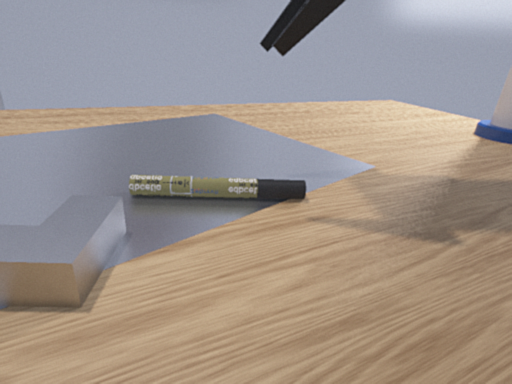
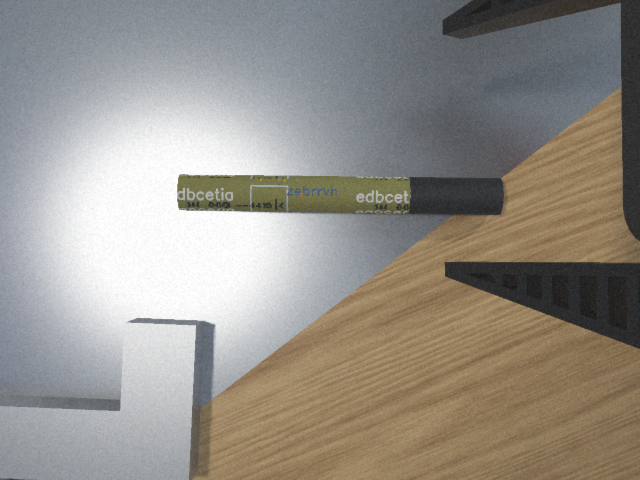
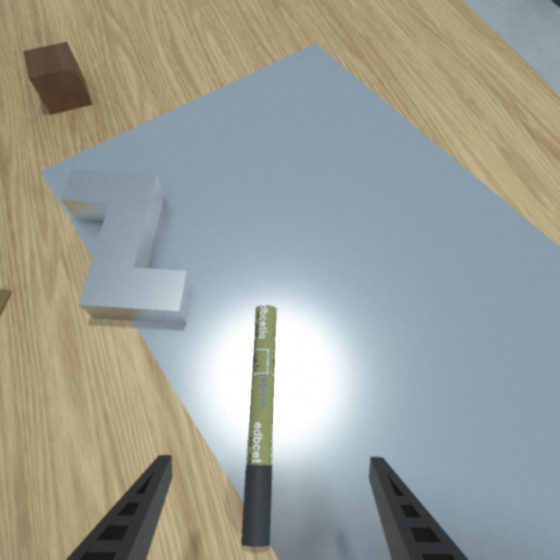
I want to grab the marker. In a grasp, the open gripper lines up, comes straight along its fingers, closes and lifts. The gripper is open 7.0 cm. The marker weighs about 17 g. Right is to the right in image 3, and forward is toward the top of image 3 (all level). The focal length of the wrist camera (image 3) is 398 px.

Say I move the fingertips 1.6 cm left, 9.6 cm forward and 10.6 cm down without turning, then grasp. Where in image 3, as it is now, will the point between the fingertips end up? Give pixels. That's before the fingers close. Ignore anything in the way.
(249, 317)

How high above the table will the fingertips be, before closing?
0.8 cm

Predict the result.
It's held firmly, and lifts cleanly.

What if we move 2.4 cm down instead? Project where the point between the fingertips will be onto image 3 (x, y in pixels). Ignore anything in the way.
(271, 467)
